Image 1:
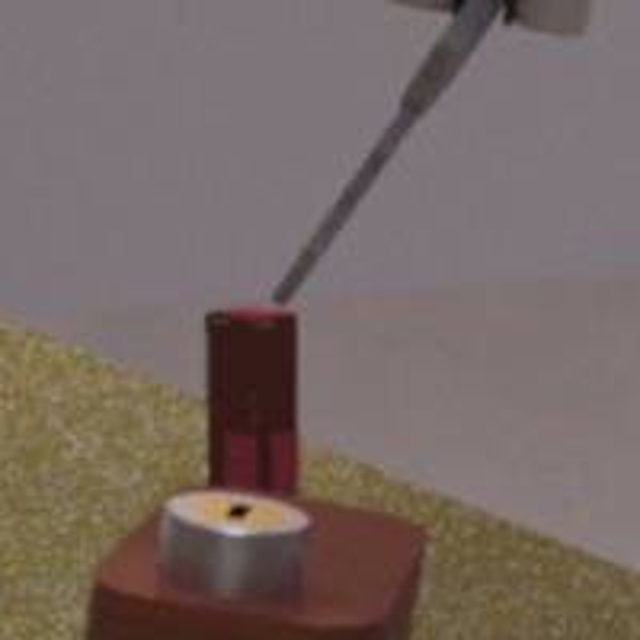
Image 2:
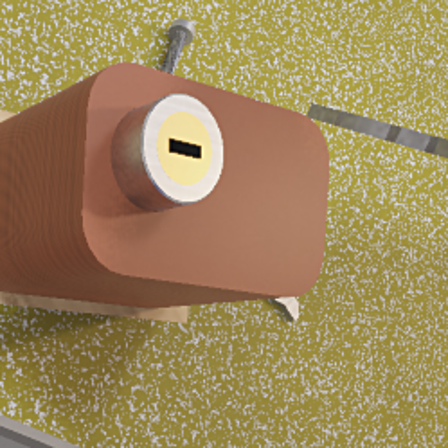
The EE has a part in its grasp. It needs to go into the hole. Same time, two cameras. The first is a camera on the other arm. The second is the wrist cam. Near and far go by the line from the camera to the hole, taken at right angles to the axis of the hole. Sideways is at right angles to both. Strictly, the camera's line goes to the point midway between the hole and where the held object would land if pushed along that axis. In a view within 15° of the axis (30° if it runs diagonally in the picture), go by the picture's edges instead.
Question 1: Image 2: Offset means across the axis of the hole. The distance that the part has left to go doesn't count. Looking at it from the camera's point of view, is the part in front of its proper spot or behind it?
front
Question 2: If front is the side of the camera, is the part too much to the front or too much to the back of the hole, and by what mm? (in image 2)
Too much to the front, 1.1 mm.
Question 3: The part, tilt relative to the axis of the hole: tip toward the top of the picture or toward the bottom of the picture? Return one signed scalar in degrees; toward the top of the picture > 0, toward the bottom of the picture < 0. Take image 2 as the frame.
23
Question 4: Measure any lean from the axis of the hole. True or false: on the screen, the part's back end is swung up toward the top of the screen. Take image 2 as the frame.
False
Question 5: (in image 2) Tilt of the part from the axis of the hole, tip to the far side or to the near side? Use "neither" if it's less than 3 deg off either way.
far side
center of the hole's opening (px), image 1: [238, 511]
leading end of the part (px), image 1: [277, 302]
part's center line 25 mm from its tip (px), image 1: [377, 159]
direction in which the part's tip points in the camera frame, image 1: [-0.59, 0.80, 0.11]
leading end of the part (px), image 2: [313, 111]
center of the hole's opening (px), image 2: [184, 148]
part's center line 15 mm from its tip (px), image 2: [386, 132]
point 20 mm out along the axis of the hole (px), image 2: [263, 123]
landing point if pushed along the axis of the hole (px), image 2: [181, 153]
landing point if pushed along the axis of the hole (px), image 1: [245, 514]
